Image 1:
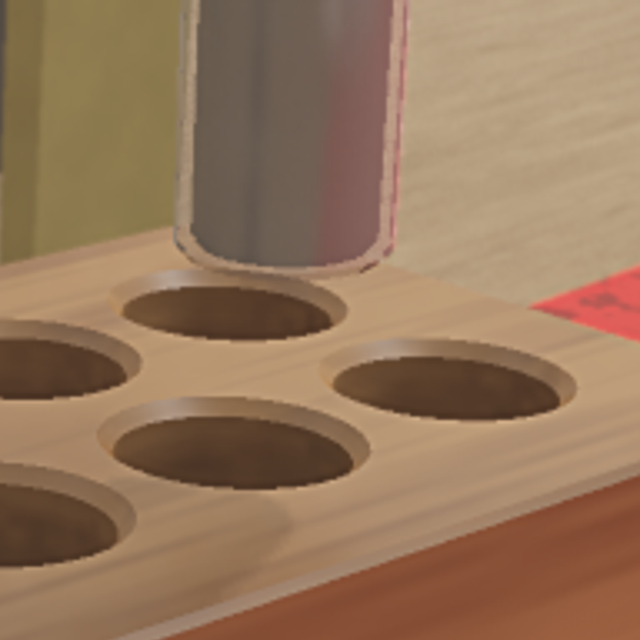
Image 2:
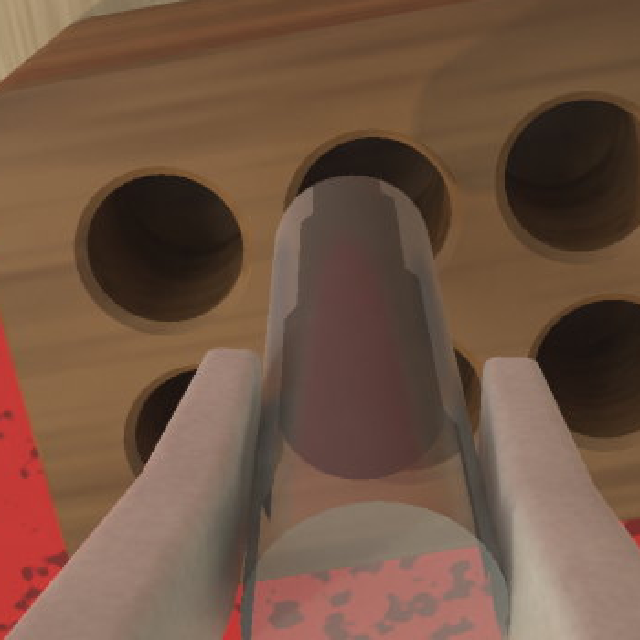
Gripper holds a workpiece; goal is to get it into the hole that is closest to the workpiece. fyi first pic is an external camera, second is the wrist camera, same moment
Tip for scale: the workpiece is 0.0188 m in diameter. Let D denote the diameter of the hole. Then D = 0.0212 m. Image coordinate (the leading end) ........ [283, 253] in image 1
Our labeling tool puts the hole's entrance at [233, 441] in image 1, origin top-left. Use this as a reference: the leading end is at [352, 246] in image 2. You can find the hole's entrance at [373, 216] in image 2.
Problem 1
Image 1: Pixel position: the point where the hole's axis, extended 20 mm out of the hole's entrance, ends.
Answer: [249, 218]
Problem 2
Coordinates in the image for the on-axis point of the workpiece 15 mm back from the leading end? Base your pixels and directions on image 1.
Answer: [291, 77]
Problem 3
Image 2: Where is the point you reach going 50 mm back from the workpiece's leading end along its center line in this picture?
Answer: [364, 434]
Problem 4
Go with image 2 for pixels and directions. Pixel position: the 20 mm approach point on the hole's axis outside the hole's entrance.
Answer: [375, 265]
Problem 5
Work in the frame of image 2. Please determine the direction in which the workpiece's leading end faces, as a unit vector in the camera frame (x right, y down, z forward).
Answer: [-0.05, -0.34, 0.94]
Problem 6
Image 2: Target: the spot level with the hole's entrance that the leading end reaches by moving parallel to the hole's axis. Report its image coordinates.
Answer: [352, 206]
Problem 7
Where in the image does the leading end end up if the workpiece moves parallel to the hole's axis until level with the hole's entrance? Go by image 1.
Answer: [268, 441]
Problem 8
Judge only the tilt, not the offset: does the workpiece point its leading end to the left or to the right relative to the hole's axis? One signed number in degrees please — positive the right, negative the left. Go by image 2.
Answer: -1
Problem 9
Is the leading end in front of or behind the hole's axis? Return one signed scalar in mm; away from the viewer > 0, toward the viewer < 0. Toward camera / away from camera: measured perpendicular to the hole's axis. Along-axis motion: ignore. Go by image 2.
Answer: -1
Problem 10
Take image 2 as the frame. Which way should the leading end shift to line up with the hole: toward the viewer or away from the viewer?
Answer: away
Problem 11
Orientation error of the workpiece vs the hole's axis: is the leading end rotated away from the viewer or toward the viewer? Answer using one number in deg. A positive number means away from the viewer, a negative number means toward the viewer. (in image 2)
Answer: -1
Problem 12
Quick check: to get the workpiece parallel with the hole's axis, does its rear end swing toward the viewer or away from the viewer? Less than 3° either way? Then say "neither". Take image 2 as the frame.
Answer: neither
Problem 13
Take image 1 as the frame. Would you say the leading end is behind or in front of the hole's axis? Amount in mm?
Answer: behind, 1 mm
